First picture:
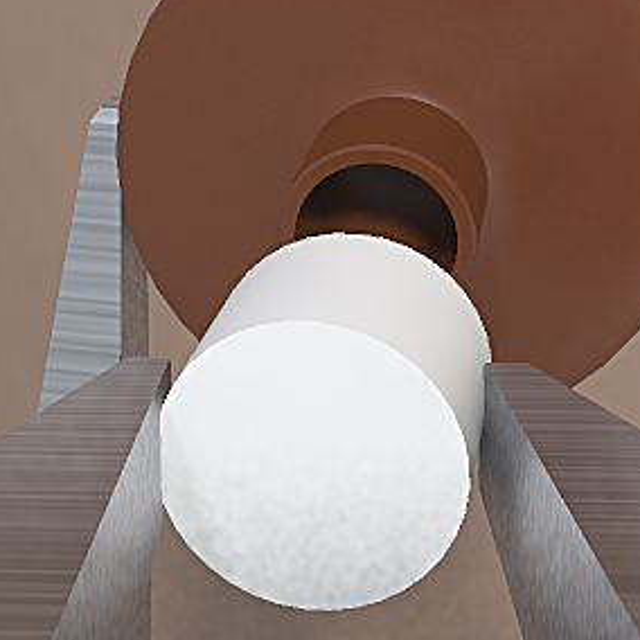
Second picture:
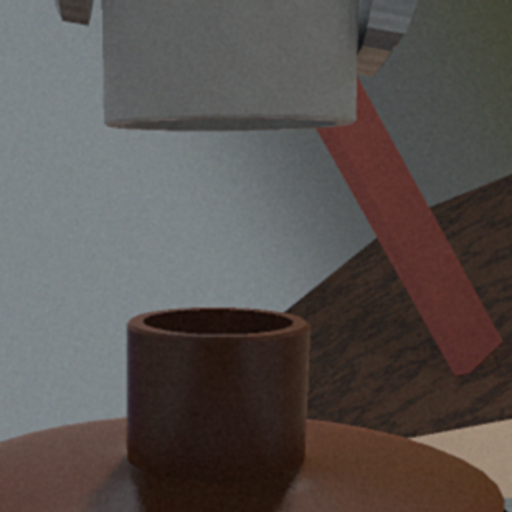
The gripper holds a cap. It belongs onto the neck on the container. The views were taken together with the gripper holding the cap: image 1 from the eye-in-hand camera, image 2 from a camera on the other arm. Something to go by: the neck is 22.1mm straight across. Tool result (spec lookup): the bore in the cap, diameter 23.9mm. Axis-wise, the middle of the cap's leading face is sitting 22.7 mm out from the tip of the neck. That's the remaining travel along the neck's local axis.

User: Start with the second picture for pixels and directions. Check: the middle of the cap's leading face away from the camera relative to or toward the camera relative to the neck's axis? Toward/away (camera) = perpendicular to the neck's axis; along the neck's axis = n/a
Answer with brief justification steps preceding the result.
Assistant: The second picture: leading end at [229, 125], neck at [217, 321]
The first picture: leading end at [351, 366], neck at [375, 241]
Let g be the gap along the axis, d the offset away from the second picture's camera, and s the offset to the right in the second picture
s ≈ 0.9 mm
In the second picture it looks 21.7 mm out along the axis: 0.99 g + 0.17 d = 21.7
In the first picture it looks 12.5 mm out along the axis: 0.41 g - 0.89 d - 0.22 s = 12.5
Solving: g = 22.6 mm, d = -3.9 mm
Answer: Toward

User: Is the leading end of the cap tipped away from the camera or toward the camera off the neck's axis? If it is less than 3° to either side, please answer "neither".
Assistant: Toward

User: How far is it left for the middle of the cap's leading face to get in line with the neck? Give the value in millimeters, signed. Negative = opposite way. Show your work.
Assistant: Leading end at [229, 125], neck at [217, 321]
Gap along the axis ≈ 22.7 mm
Pushed straight on, it lands at [225, 327]
Its miss has a component of 7.7 px right
Scale that way ≈ 8.44 px/mm
Offset = 7.7 / 8.44 = 0.9 mm
Answer: 0.9
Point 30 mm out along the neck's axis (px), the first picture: [332, 362]
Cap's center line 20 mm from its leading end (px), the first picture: [316, 451]
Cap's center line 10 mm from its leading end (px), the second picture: [229, 30]
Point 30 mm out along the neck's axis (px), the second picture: [222, 56]
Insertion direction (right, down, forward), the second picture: [0.00, 0.95, 0.30]
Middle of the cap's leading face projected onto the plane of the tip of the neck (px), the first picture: [381, 274]
